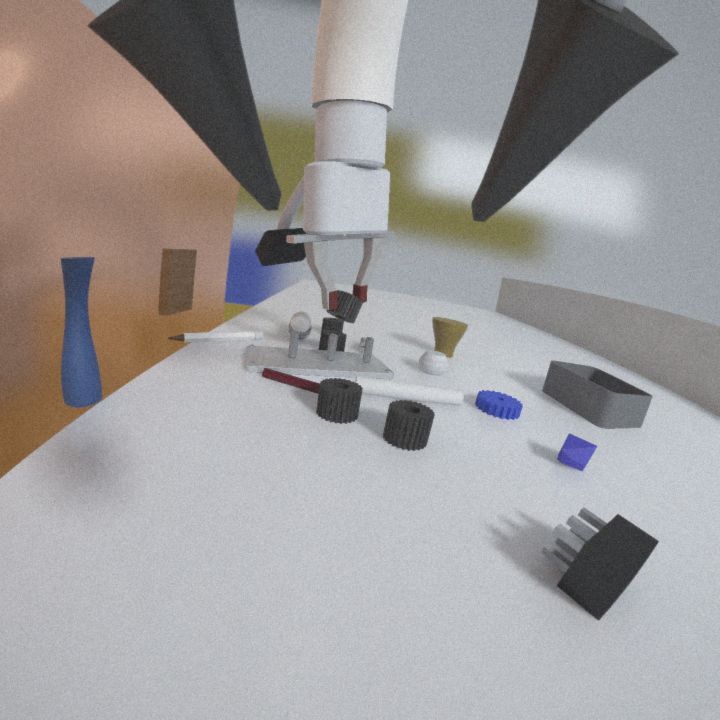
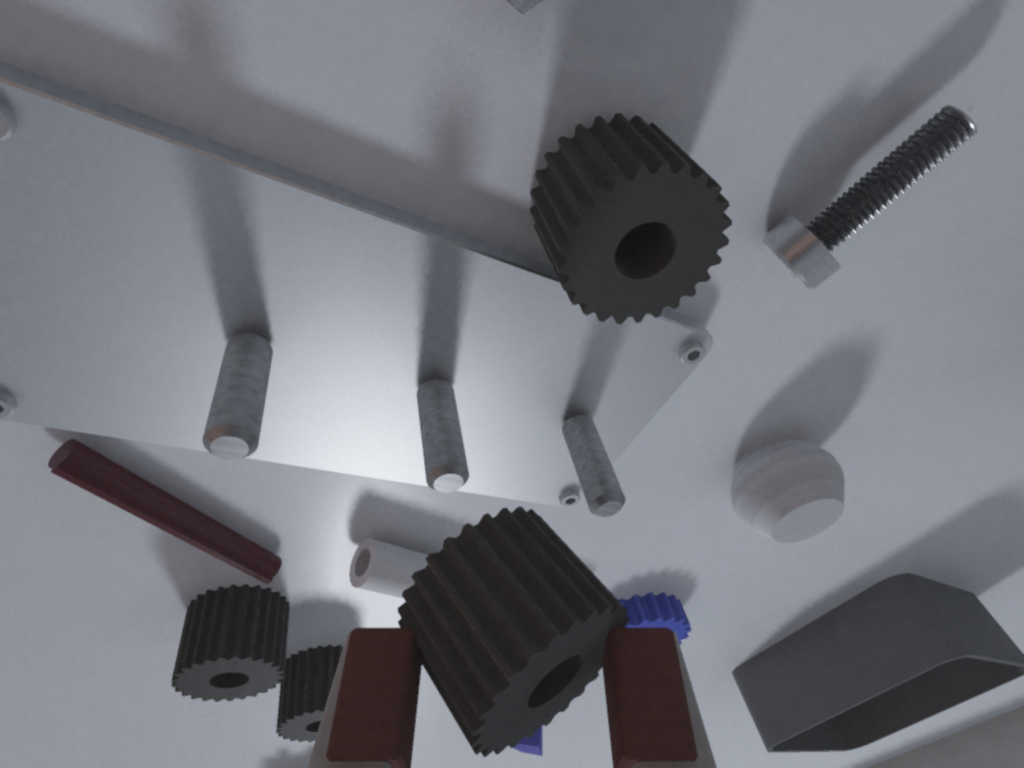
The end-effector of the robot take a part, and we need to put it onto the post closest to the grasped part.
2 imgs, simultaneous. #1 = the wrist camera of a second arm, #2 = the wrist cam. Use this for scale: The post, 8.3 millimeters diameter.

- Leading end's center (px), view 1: [340, 317]
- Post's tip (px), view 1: [333, 334]
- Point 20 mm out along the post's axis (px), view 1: [336, 314]
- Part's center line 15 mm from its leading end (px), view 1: [346, 303]
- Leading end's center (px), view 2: [475, 574]
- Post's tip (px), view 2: [448, 483]
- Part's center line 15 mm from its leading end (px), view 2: [528, 644]
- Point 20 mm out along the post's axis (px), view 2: [462, 579]
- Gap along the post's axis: 17.9 mm
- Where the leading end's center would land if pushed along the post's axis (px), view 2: [461, 490]
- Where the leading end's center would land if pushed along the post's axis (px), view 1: [337, 335]

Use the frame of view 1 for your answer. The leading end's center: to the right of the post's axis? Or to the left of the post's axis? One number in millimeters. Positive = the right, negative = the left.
3.6

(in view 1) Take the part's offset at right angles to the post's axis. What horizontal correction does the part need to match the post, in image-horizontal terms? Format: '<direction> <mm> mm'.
left 3.6 mm

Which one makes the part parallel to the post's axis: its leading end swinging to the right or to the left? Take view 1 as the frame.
Right

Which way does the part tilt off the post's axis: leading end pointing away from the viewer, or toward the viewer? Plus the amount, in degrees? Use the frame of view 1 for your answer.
19.4 degrees toward

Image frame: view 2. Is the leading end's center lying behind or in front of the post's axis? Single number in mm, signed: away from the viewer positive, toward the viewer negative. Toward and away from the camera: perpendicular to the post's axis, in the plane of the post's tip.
2.8

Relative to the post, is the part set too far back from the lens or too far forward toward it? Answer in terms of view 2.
Too far back from the lens, 2.8 mm.
